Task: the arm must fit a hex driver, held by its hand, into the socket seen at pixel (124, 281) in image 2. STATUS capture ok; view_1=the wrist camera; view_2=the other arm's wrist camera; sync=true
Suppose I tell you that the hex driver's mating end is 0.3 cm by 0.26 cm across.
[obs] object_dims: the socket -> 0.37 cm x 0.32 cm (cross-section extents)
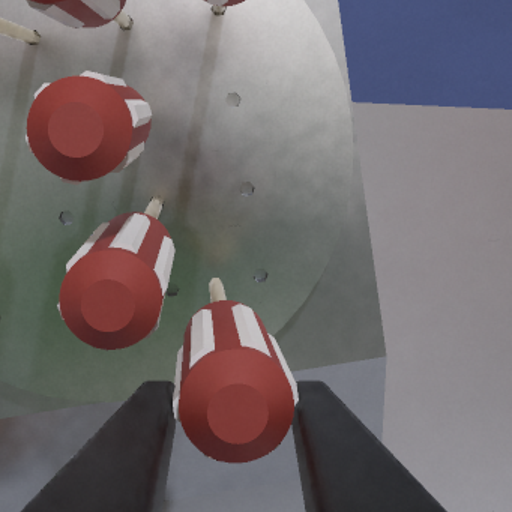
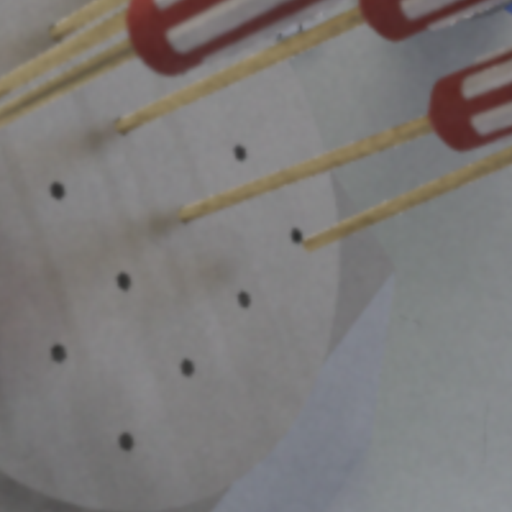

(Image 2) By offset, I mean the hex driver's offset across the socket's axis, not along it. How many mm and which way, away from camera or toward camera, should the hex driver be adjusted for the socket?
37 mm toward the camera.

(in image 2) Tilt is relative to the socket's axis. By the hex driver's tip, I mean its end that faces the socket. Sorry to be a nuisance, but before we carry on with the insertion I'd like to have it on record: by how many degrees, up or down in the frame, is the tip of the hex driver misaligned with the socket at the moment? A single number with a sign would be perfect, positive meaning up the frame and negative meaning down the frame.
-5°

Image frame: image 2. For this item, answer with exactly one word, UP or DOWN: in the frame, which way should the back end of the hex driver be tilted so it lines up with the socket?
DOWN

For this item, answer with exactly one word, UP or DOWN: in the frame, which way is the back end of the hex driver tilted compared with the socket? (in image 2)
UP
